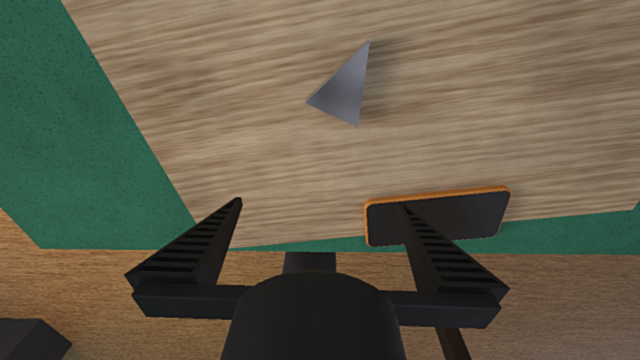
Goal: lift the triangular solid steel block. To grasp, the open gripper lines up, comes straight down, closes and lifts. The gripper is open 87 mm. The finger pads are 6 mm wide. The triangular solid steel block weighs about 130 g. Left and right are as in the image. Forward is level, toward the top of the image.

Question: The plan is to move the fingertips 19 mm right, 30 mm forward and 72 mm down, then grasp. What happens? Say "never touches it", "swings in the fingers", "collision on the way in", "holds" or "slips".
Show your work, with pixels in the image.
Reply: Open fingertips: (288, 107) and (406, 111)
Their height above the table: 22 mm
Way in: clear.
Between the pads: nothing. They close 10 mm short of it.
Answer: never touches it

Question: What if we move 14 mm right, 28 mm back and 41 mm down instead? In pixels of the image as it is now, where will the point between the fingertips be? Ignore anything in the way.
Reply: (338, 197)

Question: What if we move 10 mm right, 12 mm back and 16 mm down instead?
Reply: (335, 203)

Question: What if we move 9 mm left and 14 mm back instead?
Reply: (305, 221)

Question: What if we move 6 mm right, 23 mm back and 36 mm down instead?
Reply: (328, 196)
